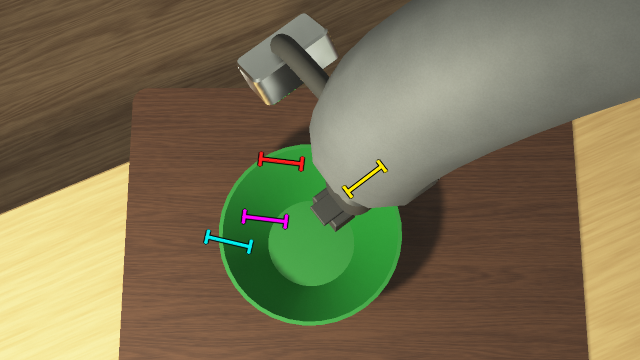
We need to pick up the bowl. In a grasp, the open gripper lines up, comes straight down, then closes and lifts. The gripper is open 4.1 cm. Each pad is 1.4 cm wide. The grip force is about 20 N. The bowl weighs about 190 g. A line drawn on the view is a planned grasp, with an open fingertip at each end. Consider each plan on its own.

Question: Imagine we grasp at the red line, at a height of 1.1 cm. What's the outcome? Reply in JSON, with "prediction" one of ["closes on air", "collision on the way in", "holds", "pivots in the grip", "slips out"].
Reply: {"prediction": "collision on the way in"}

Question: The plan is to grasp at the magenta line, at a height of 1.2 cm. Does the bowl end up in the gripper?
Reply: No
